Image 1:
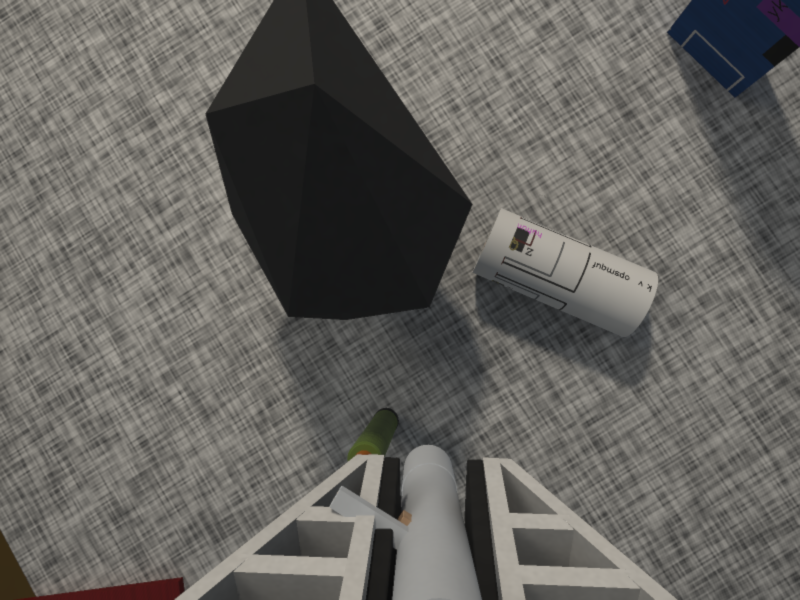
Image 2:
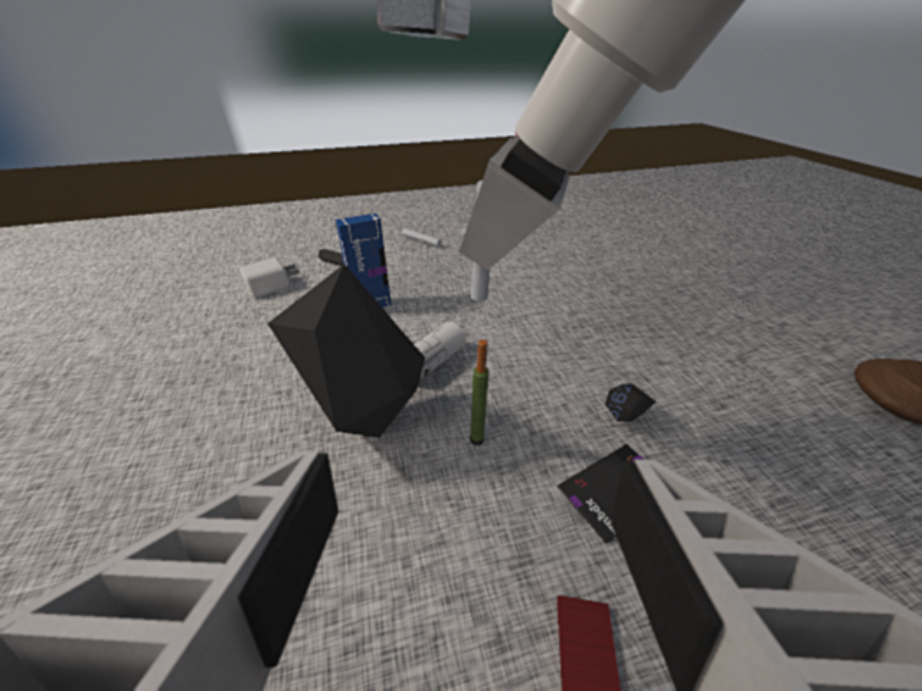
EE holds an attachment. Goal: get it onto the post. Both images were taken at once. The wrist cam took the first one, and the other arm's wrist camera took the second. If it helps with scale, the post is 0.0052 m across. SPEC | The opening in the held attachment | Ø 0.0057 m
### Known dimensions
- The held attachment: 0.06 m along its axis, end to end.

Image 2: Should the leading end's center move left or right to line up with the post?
Right
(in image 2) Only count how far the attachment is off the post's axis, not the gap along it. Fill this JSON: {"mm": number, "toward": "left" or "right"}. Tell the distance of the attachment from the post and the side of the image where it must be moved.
{"mm": 3, "toward": "right"}
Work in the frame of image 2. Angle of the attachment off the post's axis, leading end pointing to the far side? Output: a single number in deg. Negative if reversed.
-1.5
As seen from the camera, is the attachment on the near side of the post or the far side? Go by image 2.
far
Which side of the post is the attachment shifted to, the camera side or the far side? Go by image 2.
The far side, 18 mm.
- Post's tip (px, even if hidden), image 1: [352, 481]
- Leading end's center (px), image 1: [428, 468]
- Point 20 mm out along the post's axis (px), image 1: [336, 510]
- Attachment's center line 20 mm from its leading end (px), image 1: [430, 501]
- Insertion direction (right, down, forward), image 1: [0.06, 0.06, 1.00]
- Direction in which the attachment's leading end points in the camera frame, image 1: [0.03, 0.05, 1.00]
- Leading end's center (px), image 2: [479, 297]
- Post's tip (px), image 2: [483, 341]
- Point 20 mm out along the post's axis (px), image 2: [485, 311]
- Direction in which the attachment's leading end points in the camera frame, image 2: [-0.01, 0.78, 0.62]
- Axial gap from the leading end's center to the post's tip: 16 mm
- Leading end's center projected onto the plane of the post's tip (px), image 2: [478, 321]
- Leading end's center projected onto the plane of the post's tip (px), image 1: [428, 450]
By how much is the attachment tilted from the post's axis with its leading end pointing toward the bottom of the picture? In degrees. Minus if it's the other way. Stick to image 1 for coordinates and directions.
-0.8
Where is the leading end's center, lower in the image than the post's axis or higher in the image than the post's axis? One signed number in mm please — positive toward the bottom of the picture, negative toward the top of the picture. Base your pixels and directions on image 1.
-7
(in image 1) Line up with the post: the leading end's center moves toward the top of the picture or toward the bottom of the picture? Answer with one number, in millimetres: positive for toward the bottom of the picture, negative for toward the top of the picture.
+7
